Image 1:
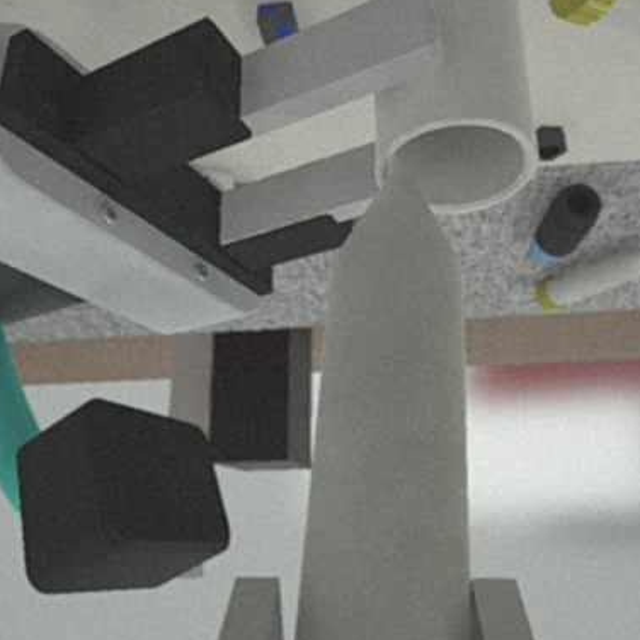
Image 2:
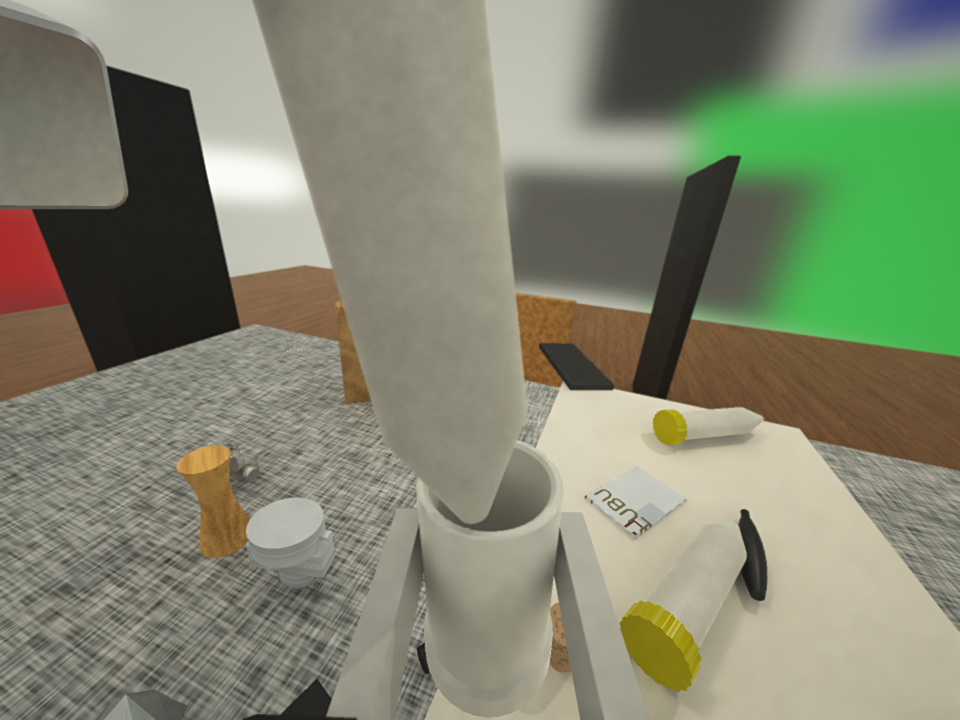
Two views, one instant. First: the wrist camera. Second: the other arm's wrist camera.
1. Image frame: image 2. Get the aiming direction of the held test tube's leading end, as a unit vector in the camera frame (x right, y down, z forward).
[0.14, 0.91, 0.39]
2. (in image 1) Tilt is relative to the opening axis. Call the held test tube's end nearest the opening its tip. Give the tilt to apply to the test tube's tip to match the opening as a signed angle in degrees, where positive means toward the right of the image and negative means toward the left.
-3°
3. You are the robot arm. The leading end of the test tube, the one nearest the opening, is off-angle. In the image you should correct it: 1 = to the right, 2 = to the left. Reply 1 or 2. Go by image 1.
2
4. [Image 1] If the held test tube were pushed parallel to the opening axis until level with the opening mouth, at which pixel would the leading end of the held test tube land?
(399, 177)
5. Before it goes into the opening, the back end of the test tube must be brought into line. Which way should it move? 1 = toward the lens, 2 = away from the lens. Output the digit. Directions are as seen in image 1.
2
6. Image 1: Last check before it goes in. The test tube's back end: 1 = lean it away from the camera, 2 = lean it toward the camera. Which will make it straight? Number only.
1
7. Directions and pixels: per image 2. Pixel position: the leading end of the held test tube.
(473, 510)
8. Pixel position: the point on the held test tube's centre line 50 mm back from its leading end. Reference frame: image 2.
(422, 250)
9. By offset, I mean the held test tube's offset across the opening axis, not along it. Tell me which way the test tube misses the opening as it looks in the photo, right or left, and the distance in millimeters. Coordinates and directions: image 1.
Left, 11 millimeters
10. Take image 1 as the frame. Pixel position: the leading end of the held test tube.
(400, 182)
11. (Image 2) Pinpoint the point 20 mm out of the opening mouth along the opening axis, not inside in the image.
(490, 400)
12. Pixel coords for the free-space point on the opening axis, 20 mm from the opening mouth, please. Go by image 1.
(461, 259)
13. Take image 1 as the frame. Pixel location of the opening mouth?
(455, 172)
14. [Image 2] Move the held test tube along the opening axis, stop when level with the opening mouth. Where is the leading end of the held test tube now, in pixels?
(473, 515)
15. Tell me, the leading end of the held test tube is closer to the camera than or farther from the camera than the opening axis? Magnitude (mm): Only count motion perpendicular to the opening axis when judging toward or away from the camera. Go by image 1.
0 mm
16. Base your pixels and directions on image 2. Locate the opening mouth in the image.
(489, 477)
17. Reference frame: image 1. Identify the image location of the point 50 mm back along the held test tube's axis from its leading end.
(391, 410)
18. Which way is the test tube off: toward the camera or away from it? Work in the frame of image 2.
Toward the camera, 11 mm.
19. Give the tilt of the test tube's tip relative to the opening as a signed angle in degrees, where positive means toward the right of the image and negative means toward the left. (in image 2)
+8°
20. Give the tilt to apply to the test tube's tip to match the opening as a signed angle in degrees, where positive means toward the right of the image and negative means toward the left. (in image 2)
-8°
